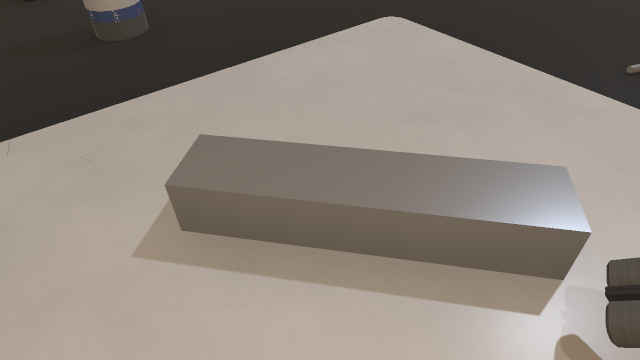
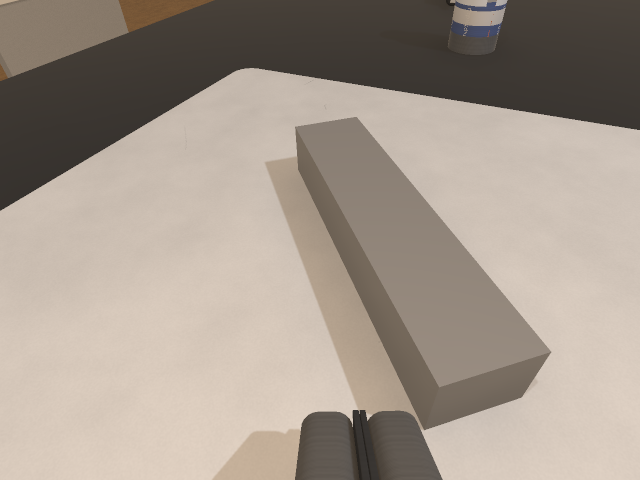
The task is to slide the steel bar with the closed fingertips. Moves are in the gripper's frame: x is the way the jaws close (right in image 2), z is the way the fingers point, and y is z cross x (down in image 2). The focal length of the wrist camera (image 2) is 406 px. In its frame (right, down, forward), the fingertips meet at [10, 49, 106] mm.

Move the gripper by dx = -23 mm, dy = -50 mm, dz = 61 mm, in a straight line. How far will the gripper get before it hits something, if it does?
All the way

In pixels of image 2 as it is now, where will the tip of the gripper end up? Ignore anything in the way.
[289, 228]

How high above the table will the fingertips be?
22 mm

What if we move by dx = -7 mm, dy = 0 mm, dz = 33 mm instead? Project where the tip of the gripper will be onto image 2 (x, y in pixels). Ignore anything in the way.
[332, 376]

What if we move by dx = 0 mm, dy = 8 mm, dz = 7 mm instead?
[357, 439]

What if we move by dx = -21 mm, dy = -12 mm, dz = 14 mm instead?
[281, 363]
